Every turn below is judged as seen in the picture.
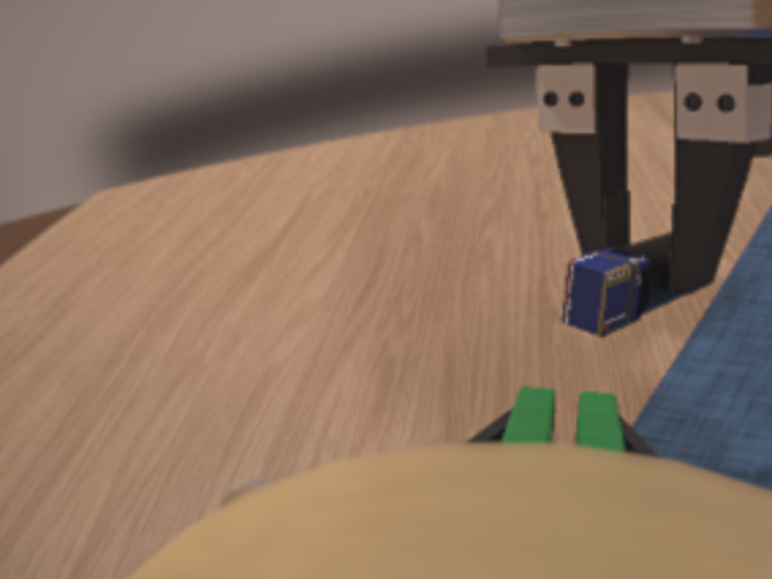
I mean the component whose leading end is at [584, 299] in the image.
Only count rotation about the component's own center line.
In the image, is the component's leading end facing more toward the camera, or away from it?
toward
